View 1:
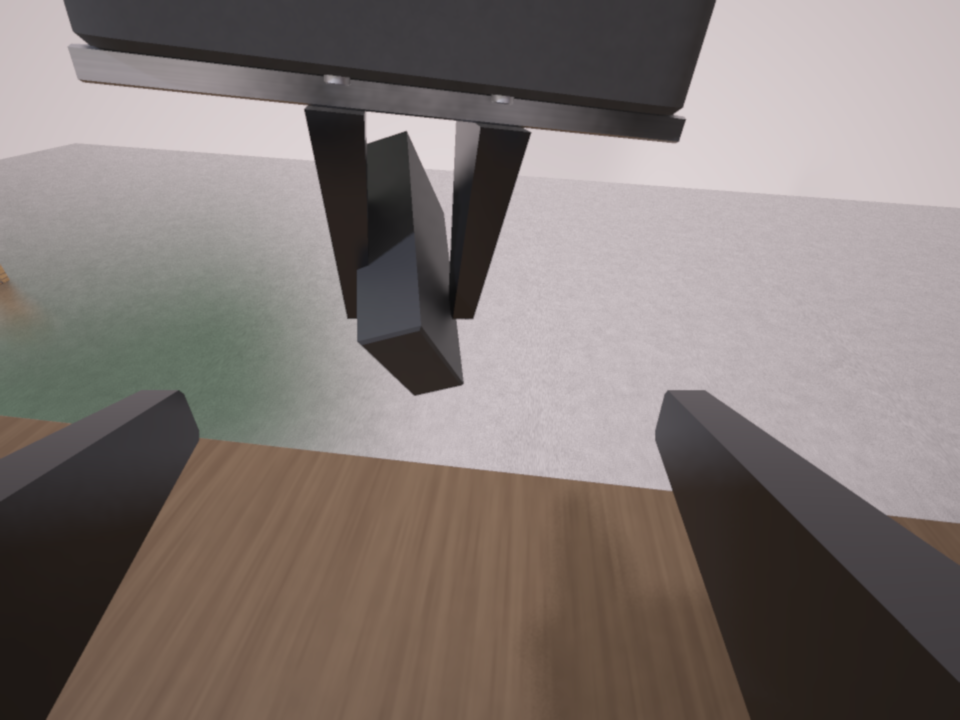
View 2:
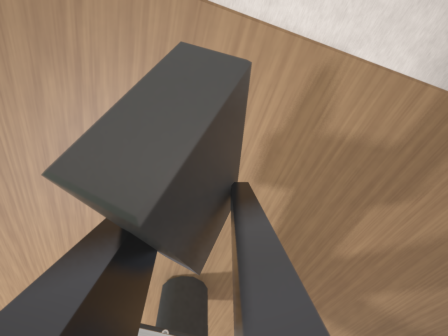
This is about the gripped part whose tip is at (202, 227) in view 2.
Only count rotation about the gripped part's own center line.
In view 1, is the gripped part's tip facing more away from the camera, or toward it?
toward
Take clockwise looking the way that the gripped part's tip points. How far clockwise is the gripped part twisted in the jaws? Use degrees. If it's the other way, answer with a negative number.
26
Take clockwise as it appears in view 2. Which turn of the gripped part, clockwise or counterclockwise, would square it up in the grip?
counterclockwise
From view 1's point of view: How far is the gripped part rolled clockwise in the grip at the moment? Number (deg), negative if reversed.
-26
